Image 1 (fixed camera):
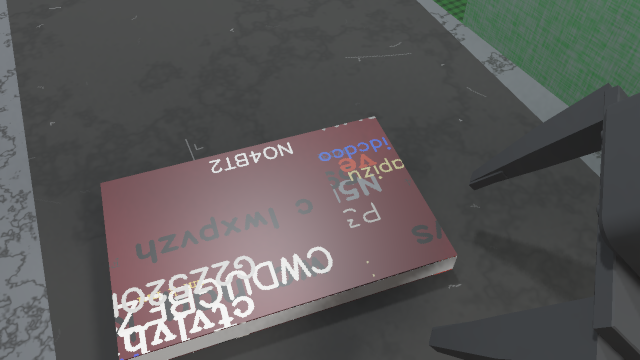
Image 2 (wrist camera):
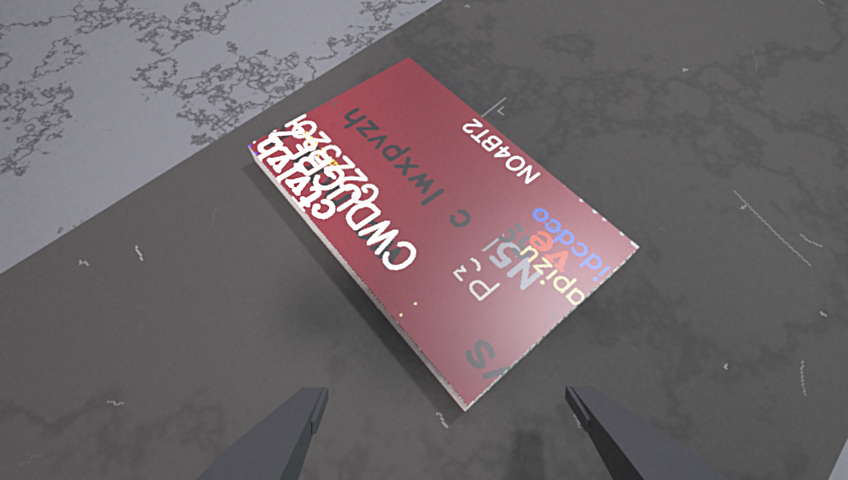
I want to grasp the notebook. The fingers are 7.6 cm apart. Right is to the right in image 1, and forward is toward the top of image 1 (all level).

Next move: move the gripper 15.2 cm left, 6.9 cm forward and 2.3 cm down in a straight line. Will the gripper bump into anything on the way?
Yes
